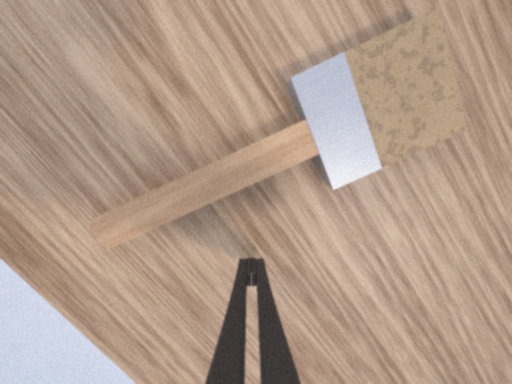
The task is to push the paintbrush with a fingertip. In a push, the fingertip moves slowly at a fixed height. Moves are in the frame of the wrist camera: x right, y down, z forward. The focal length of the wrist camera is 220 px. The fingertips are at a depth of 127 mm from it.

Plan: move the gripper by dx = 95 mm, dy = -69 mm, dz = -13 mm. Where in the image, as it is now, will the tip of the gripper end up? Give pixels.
[434, 139]

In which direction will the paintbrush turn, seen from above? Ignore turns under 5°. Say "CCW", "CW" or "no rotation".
no rotation
